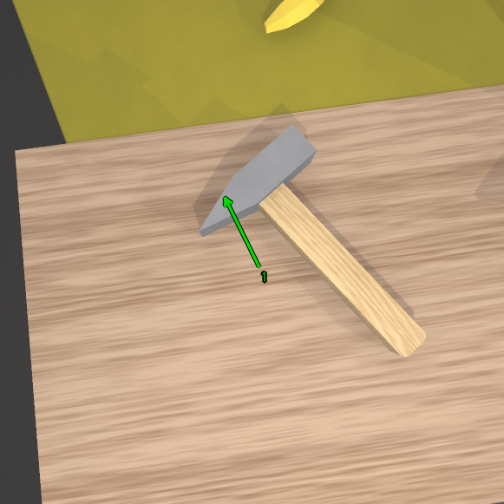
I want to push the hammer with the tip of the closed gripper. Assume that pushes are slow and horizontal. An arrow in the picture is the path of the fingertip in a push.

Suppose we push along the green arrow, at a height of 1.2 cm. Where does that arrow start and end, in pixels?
From [258, 266] to [225, 198]

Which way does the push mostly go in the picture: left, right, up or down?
up

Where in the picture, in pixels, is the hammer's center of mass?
[268, 187]

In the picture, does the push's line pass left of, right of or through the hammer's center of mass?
Left of it

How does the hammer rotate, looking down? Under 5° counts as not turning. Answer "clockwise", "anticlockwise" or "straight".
clockwise
